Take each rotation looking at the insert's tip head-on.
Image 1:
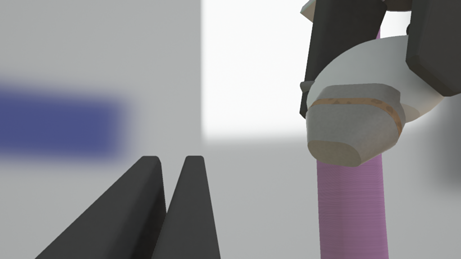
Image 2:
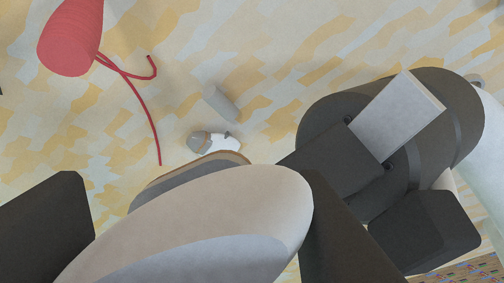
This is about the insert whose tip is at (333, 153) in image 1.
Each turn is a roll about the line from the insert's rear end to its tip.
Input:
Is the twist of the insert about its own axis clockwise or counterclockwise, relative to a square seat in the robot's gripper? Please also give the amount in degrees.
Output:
Clockwise, 25°

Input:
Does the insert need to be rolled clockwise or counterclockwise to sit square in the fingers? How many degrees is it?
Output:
Counterclockwise, 25°

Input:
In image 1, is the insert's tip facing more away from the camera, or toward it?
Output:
Toward
